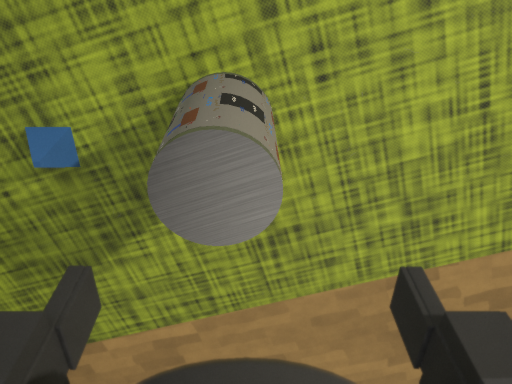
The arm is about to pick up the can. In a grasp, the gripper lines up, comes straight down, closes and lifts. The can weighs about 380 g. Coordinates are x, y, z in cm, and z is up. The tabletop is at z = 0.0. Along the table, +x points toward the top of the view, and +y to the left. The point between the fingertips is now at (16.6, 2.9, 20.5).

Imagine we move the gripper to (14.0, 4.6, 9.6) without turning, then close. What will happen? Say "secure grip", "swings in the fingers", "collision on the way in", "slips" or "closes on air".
secure grip

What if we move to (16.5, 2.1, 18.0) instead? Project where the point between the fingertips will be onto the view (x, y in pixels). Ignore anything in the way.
(267, 240)
